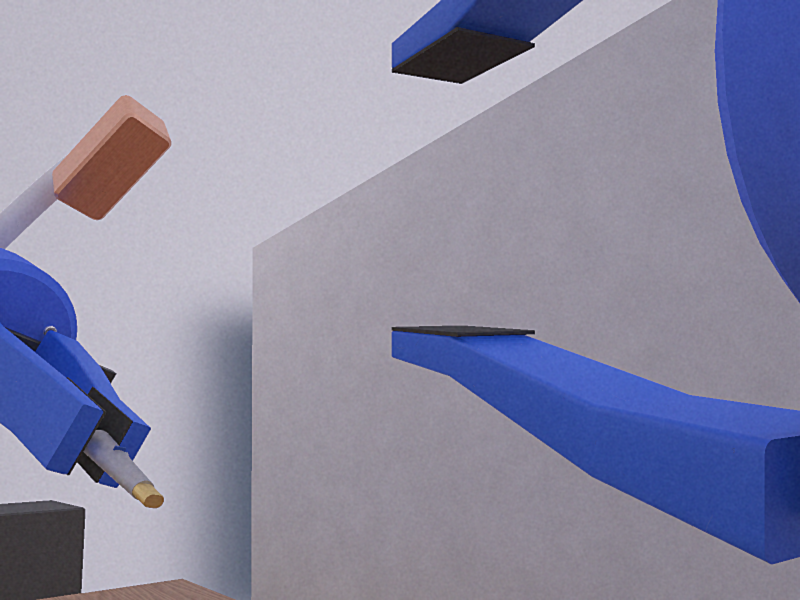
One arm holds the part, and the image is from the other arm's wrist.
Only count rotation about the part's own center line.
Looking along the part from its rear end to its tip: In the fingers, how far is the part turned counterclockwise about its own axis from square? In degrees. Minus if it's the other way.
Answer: -6.4
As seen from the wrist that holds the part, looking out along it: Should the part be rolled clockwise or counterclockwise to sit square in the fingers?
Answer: counterclockwise
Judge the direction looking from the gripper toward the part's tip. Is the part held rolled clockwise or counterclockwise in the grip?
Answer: clockwise
